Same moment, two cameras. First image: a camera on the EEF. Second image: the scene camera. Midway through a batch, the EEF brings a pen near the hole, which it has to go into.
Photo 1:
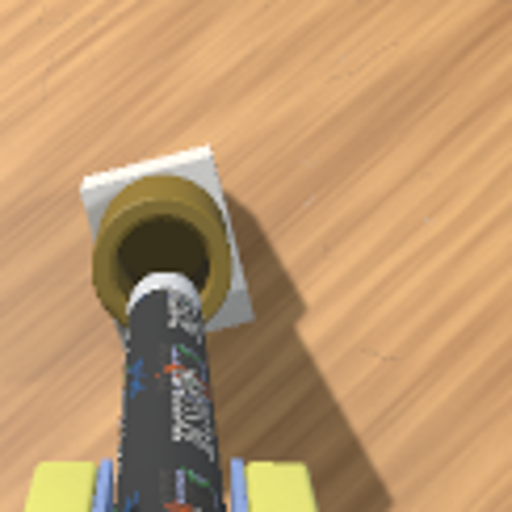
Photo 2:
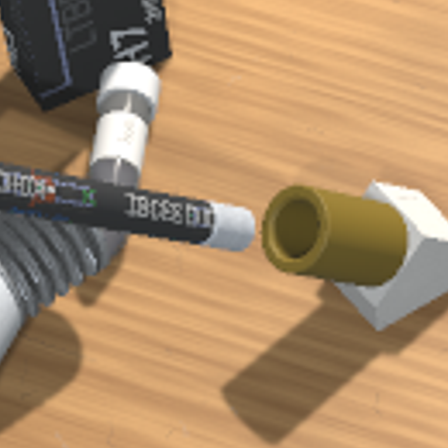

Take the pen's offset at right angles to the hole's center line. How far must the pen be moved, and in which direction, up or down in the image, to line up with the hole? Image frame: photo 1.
3 mm up
